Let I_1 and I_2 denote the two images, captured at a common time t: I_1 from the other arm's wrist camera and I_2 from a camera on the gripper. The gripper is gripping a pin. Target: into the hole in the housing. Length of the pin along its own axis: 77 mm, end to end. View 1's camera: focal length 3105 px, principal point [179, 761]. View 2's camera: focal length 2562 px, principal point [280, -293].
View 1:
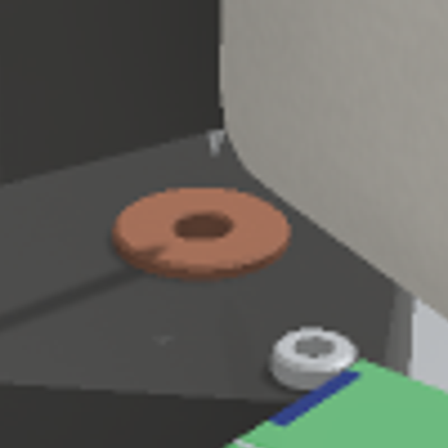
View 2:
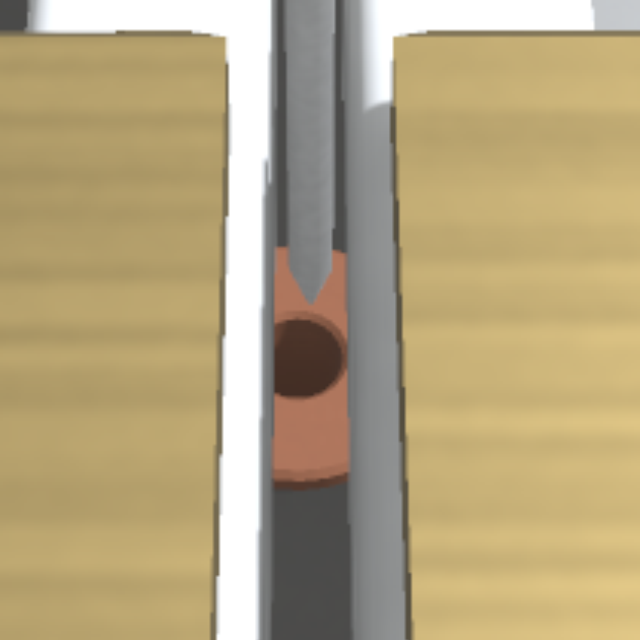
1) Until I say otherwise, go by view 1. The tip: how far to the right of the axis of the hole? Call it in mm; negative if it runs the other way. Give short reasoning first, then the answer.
Tip at [215, 153], hole at [201, 225]
Gap along the axis ≈ 6.9 mm
Pushed straight in, it lands at [215, 227]
Its miss has a component of 14.2 px right
Scale that way ≈ 11.62 px/mm
Offset = 14.2 / 11.62 = 1.2 mm
Final answer: 1.2
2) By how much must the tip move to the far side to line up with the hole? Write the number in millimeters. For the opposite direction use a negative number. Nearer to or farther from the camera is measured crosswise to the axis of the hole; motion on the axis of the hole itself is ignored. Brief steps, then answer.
View 1: tip at [215, 153], hole at [201, 225]
View 2: tip at [310, 301], hole at [297, 354]
Let g be the gap along the axis, d the offset away from view 1's camera, and s the offset to the right in view 1
s ≈ 1.2 mm
In view 1 it looks 6.0 mm out along the axis: 0.89 g + 0.45 d = 6.0
In view 2 it looks 0.8 mm across the axis (right is positive): 0.52 d + 0.86 s = 0.8
Solving: g = 7.0 mm, d = -0.4 mm
Final answer: 0.4
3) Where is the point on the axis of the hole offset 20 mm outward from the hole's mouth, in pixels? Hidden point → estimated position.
[201, 4]
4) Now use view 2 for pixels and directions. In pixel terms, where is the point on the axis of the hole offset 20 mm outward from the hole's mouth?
[295, 138]
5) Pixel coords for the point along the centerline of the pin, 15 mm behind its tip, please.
[310, 132]
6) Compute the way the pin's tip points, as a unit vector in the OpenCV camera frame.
[0.01, 0.72, 0.69]
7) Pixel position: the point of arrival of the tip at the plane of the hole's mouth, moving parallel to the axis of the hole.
[310, 371]
